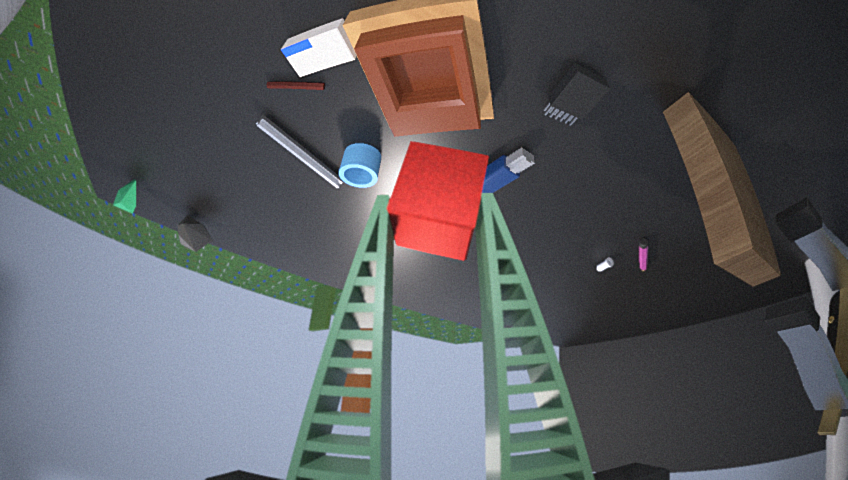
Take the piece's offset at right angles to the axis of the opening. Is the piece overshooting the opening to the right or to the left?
right
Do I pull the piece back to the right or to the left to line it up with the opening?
left
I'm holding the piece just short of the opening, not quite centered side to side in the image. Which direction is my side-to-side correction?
Leftward.
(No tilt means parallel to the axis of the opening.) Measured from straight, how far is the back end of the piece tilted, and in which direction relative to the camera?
2°, away from the camera
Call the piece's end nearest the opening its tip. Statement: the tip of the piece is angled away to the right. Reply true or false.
true
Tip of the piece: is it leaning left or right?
Right.
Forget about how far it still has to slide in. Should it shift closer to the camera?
No
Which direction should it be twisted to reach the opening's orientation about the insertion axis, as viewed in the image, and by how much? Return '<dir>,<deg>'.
counterclockwise,12
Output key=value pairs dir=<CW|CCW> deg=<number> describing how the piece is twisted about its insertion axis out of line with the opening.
dir=CW deg=12
